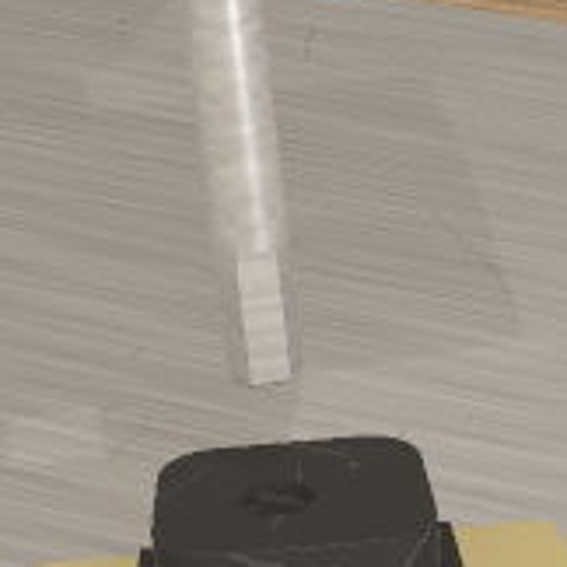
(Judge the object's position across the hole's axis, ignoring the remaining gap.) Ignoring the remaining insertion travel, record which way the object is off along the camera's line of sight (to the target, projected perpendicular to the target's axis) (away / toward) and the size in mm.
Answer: Away, 2.3 mm
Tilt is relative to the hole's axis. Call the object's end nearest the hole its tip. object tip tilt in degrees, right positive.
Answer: 2
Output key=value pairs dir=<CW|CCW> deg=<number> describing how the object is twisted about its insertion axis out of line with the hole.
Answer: dir=CCW deg=8
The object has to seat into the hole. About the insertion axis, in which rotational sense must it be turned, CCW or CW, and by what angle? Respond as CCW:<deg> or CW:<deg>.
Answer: CW:8
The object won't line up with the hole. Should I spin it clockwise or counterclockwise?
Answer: Spin it 8° clockwise.
